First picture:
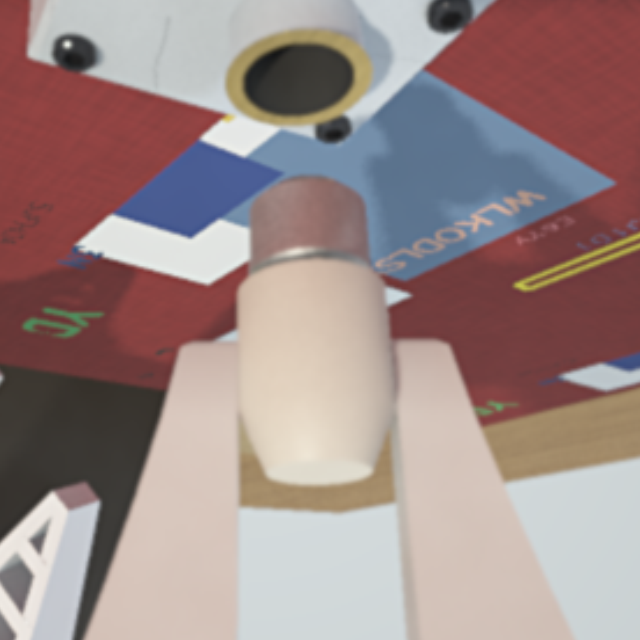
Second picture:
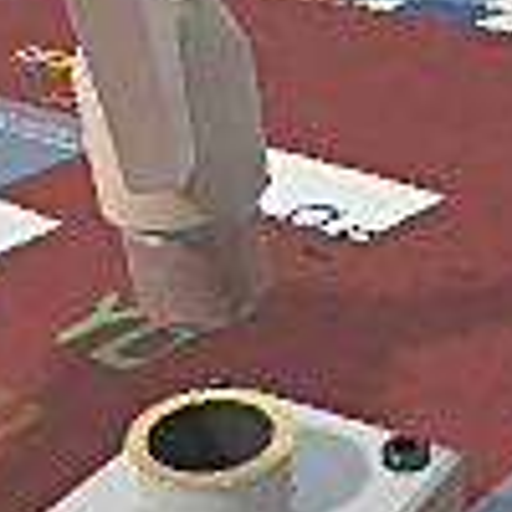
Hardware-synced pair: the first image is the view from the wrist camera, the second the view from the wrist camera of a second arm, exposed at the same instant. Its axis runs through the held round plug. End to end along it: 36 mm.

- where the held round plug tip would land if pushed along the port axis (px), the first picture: [297, 89]
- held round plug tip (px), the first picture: [306, 198]
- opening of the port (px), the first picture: [298, 82]
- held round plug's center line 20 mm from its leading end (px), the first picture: [313, 340]
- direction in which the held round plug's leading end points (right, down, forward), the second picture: [0.14, 0.81, 0.57]
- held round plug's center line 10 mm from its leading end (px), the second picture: [192, 224]
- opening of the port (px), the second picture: [210, 434]
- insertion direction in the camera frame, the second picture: [0.08, 0.84, 0.54]
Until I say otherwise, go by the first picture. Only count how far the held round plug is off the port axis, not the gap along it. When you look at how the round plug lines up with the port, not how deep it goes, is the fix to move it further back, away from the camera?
No
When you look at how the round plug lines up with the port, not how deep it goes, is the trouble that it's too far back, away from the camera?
Yes
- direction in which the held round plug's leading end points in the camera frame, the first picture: [0.00, -0.91, 0.41]
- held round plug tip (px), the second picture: [207, 305]
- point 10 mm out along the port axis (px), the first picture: [303, 144]
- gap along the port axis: 17 mm
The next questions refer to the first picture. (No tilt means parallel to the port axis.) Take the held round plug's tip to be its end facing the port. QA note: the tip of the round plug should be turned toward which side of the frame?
Left
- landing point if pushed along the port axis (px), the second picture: [222, 434]
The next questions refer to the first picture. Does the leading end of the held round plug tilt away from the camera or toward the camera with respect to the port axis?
away
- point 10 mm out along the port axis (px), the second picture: [201, 362]
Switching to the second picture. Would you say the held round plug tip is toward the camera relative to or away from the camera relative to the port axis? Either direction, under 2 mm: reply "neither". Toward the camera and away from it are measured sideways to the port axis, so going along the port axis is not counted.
neither
